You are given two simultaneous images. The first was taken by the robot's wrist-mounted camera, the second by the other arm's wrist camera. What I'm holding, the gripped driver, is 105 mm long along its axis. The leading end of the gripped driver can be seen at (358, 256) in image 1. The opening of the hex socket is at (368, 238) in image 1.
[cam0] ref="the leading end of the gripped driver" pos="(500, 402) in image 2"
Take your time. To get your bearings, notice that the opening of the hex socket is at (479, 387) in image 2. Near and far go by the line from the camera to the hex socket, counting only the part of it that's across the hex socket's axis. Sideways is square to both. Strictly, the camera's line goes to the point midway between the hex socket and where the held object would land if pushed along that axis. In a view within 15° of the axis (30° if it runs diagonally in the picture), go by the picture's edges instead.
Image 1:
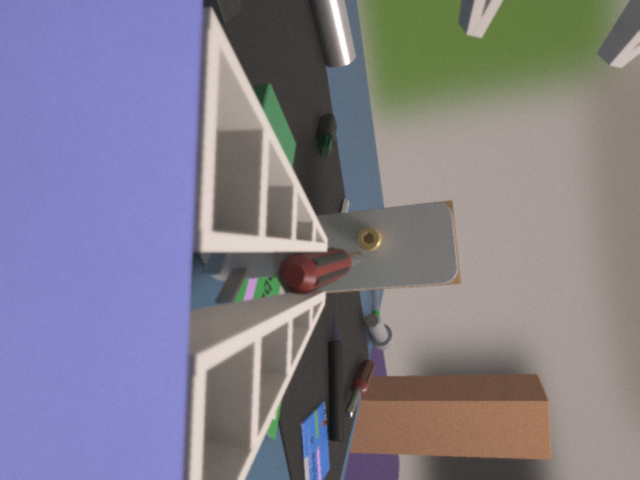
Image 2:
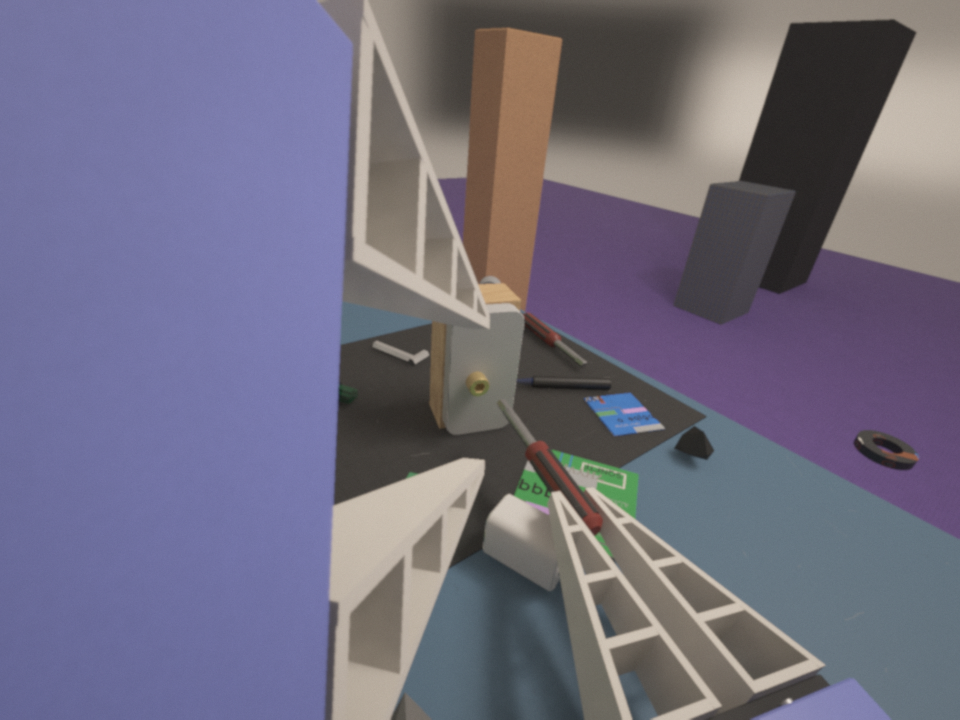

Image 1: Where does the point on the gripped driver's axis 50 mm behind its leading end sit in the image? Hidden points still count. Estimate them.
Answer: (335, 263)
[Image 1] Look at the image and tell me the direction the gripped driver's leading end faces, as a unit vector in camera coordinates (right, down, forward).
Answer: [0.29, -0.02, 0.96]
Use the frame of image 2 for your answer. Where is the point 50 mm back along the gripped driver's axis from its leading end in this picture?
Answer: (538, 453)
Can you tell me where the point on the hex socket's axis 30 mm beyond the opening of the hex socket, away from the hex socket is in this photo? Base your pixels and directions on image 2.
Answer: (496, 415)
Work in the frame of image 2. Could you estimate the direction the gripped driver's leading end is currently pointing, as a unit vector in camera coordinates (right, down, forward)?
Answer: [-0.38, -0.51, 0.77]
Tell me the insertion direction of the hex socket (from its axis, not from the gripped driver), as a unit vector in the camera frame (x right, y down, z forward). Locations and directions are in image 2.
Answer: [-0.32, -0.49, 0.81]
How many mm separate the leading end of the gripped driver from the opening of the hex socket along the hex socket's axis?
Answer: 12 mm
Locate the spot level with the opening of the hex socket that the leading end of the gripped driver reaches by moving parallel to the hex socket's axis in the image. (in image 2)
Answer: (494, 392)
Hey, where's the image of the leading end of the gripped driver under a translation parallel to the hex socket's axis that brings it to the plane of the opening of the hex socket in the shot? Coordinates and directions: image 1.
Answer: (361, 257)
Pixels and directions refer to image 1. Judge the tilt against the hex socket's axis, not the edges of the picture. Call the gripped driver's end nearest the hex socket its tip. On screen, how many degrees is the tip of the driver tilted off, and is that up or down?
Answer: 4°, up
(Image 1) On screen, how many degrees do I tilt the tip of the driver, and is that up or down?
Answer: 4°, down
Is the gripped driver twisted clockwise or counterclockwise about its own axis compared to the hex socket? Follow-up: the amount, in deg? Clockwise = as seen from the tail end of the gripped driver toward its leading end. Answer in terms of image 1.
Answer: clockwise, 7°
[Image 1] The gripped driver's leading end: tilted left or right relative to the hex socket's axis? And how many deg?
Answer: right, 1°
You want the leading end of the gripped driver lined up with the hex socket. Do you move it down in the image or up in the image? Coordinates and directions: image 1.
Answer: up
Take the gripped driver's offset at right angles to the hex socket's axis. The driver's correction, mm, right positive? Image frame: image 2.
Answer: -7 mm
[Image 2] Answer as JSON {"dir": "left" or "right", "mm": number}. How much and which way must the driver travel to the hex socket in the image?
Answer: {"dir": "left", "mm": 7}
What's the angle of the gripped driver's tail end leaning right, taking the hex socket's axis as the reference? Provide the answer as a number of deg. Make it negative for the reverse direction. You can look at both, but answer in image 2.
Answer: 2
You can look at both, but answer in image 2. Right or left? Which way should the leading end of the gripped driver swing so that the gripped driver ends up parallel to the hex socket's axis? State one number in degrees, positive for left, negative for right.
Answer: -2
